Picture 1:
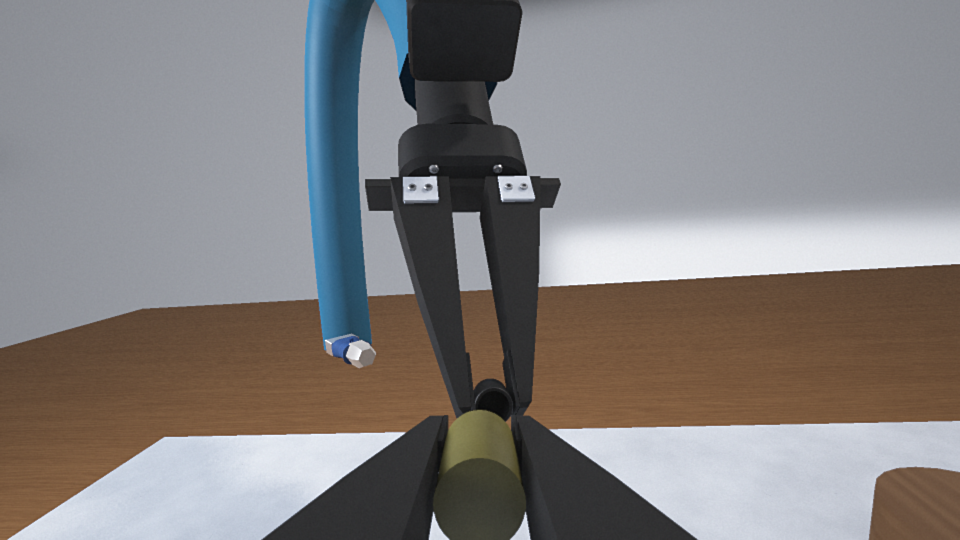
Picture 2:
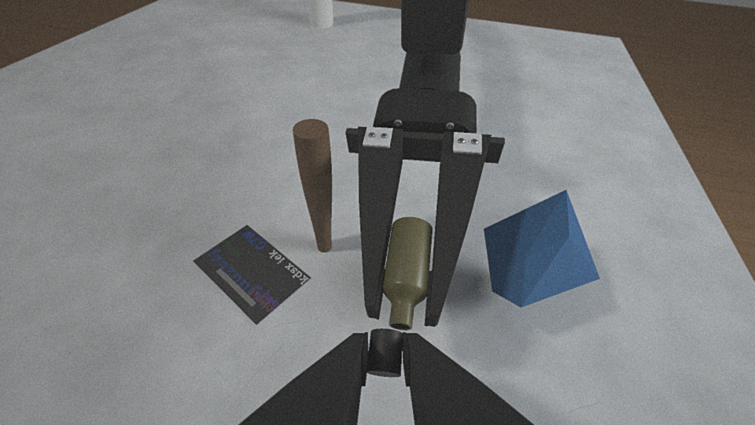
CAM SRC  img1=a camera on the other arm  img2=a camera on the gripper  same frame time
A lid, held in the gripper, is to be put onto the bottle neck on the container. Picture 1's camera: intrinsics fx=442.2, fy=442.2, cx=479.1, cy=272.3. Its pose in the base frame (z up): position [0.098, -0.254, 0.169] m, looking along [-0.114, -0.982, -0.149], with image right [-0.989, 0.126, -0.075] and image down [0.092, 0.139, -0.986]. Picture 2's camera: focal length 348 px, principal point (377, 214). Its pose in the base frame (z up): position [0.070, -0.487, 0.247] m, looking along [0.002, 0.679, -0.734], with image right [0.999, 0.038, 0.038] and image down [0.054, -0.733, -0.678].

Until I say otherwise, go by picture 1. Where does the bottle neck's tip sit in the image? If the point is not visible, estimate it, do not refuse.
(479, 425)
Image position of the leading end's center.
(493, 406)
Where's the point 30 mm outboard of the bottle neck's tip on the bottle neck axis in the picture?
(479, 402)
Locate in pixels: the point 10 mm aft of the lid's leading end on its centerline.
(491, 400)
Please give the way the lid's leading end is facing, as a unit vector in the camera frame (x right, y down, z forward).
[0.05, -0.04, -1.00]
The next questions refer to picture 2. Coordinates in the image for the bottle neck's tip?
(400, 326)
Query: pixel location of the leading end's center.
(387, 332)
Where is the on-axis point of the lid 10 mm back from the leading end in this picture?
(385, 355)
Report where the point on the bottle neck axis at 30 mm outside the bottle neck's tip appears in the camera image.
(392, 394)
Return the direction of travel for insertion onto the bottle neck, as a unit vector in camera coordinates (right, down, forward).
[0.16, -0.81, 0.56]
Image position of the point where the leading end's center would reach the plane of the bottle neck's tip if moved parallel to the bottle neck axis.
(388, 321)
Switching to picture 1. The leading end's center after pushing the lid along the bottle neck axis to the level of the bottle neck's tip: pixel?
(494, 411)
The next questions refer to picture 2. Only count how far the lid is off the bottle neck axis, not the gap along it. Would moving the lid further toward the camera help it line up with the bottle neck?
No
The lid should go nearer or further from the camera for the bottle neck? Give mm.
Further, 5.3 mm.
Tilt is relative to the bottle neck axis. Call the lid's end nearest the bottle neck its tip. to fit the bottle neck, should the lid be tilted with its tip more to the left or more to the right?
right
